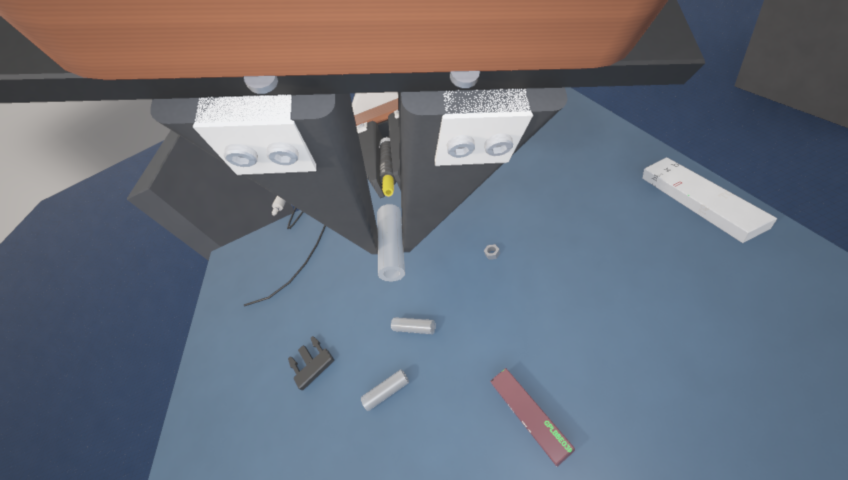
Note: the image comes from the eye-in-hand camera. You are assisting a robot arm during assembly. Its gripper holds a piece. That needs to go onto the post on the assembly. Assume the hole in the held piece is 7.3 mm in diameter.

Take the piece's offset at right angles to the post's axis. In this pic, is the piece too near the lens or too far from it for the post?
Too near

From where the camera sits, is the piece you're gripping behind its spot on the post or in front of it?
In front

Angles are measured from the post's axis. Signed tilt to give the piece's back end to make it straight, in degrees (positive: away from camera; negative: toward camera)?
-15°
